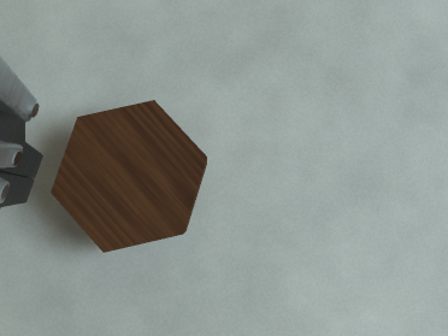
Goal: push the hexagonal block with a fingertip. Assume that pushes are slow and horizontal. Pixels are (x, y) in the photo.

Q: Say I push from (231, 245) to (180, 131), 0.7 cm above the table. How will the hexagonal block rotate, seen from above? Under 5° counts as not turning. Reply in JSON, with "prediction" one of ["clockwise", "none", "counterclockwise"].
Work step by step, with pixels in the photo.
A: In the photo, it goes mostly up.
The center of mass is at (134, 177).
The push's line passes right of the center of mass.
Pushing up, right of the center of mass, turns it counterclockwise.
Answer: {"prediction": "counterclockwise"}
